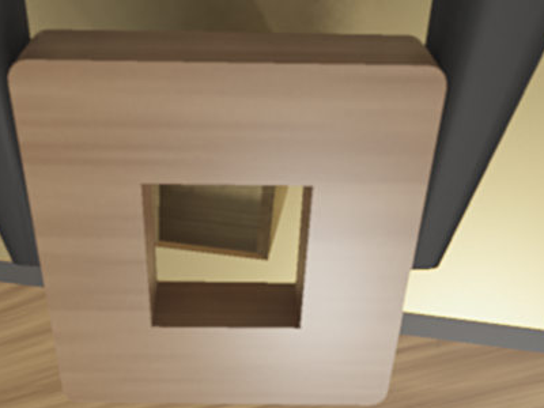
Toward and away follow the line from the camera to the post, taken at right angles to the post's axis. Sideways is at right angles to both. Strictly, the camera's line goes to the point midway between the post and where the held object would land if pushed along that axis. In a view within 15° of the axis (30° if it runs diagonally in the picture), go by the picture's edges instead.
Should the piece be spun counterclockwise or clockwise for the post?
Clockwise
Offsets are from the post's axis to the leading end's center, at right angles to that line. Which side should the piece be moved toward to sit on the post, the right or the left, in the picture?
left
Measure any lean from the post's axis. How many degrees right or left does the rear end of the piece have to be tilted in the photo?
11° left.
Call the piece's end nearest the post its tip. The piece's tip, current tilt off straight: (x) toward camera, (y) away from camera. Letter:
x
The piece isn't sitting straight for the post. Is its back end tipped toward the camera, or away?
Away
